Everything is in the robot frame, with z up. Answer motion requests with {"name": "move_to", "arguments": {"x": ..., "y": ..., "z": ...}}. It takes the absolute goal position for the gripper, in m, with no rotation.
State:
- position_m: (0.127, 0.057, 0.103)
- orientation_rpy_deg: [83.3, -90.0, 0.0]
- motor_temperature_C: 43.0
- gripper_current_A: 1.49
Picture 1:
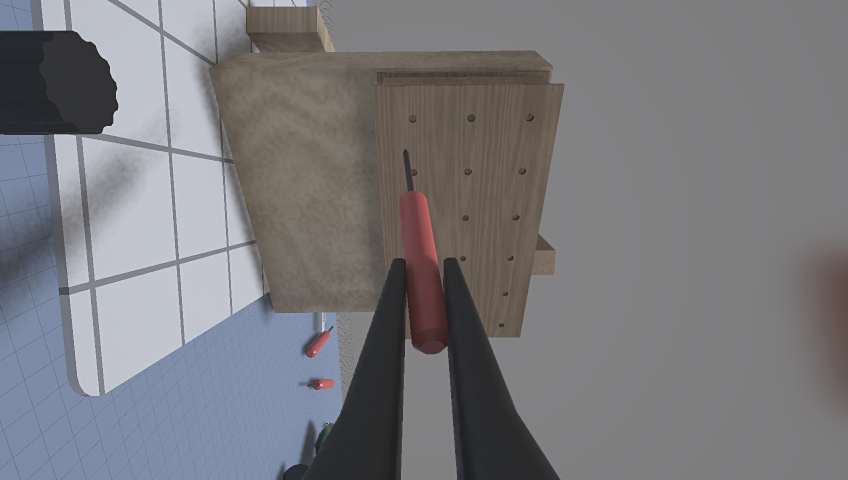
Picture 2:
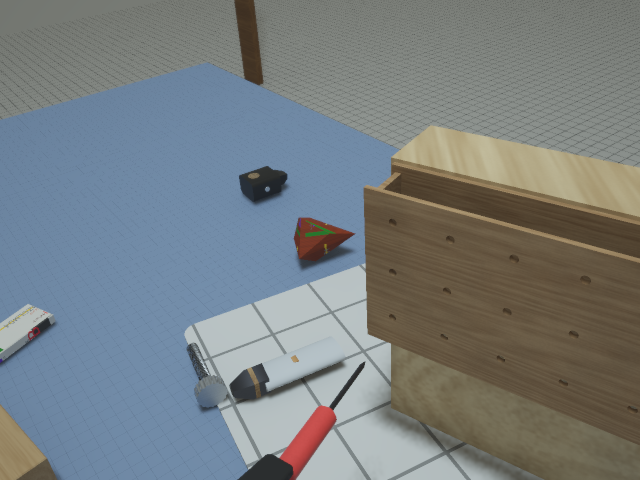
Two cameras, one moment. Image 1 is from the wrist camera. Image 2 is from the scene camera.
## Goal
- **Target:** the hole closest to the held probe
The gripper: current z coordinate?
0.103 m
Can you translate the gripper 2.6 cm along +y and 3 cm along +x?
{"name": "move_to", "arguments": {"x": 0.157, "y": 0.083, "z": 0.103}}
